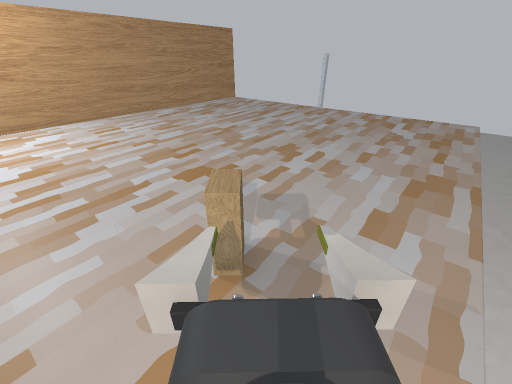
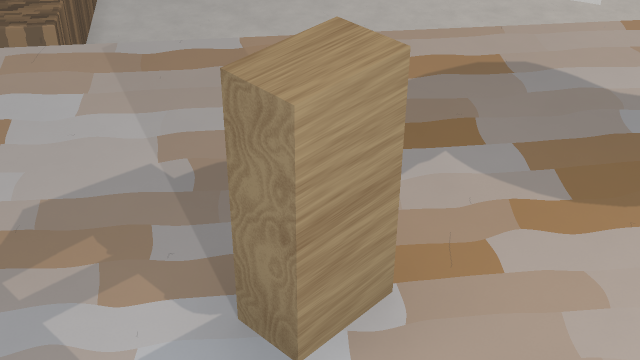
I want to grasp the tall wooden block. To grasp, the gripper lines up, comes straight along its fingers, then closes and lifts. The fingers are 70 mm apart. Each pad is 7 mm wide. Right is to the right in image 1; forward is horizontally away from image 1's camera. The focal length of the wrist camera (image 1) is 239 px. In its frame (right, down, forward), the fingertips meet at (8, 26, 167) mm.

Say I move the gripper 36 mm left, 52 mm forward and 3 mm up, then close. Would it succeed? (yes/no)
no

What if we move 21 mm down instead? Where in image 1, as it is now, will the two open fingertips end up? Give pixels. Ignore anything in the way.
(219, 251) and (314, 250)

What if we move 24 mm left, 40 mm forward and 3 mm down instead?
(196, 202) and (278, 201)

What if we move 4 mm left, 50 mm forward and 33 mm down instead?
(224, 224) and (297, 223)

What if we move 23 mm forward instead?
(221, 211) and (310, 210)
